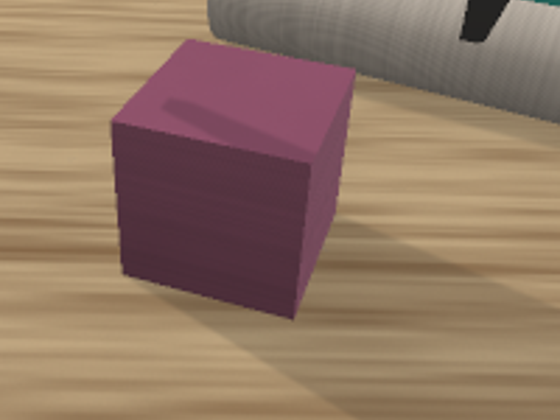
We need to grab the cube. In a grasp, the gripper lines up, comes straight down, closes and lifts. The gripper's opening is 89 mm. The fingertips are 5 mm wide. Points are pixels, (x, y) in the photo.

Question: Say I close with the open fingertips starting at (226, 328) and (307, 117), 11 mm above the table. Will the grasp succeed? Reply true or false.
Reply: true
